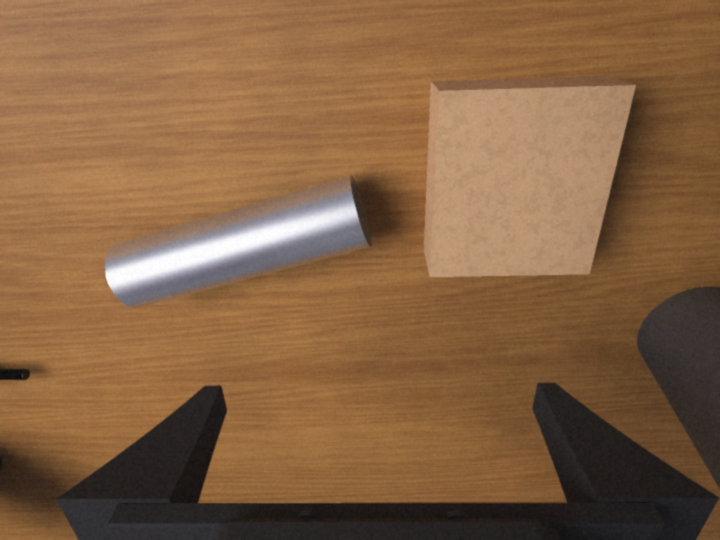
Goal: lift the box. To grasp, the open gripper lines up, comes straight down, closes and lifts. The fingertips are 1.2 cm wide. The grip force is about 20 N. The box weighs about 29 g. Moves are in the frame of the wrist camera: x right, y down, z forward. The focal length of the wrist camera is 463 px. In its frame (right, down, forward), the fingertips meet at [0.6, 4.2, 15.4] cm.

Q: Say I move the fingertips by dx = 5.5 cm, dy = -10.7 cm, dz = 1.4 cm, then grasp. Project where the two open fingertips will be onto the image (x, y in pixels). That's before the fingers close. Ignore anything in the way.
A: [385, 93] and [672, 85]

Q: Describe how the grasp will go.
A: It's held firmly, and lifts cleanly.
